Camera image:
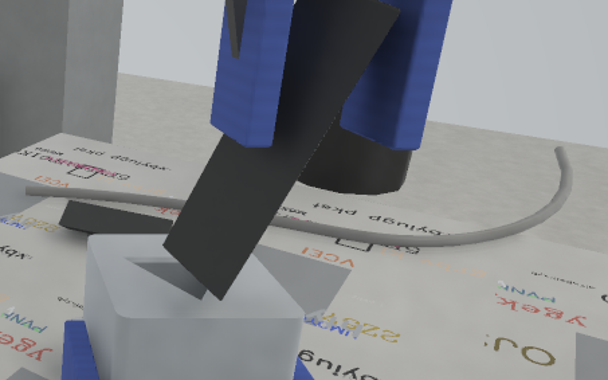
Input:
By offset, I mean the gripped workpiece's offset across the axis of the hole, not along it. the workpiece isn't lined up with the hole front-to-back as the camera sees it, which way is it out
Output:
forward, toward the camera

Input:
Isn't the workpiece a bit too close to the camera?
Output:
Yes

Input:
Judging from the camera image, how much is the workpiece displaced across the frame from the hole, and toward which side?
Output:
4.6 mm toward the right

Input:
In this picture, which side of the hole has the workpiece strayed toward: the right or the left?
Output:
It has strayed toward the right.

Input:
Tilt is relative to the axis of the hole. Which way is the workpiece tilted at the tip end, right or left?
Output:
Left

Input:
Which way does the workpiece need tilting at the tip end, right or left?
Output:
Right

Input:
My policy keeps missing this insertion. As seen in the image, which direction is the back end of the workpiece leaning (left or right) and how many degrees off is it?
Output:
Right, 20.3 degrees
